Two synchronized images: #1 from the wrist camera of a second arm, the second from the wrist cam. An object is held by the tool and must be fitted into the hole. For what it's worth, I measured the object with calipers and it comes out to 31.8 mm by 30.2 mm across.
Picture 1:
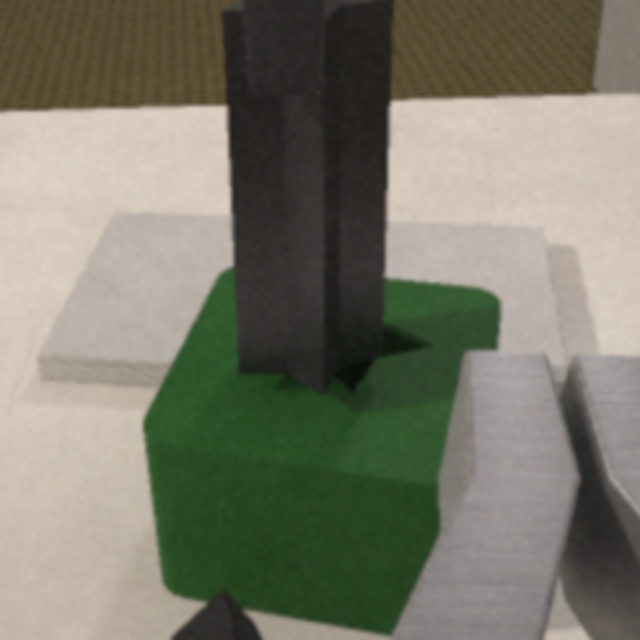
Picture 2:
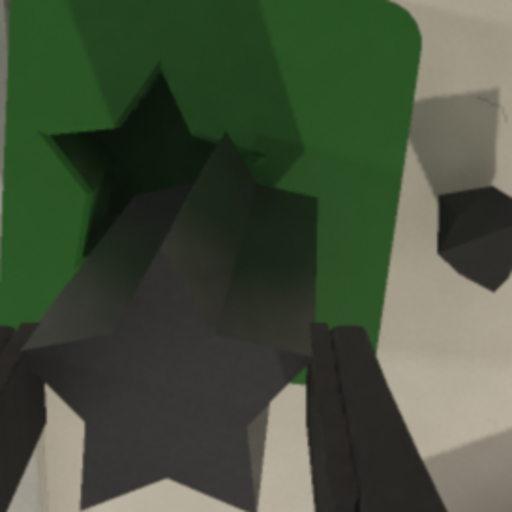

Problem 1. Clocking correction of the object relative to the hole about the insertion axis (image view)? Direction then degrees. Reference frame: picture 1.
CW 6.2 deg
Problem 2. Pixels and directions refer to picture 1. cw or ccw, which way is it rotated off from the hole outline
ccw
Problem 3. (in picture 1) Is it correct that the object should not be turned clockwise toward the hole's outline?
No
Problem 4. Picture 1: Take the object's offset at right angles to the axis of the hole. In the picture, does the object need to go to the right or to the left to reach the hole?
It needs to go to the right.
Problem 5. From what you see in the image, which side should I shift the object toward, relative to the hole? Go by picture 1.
The right
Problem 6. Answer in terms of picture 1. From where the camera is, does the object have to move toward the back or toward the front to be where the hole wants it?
back
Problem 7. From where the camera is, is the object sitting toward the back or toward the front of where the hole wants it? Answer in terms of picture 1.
front
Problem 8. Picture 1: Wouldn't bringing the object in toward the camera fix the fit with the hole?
No
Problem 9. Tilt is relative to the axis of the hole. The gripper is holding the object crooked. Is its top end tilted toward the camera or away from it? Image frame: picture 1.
away
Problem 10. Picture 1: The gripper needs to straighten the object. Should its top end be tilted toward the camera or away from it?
toward
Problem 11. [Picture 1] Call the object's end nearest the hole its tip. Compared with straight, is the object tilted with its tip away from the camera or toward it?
It's tilted with its tip toward the camera.
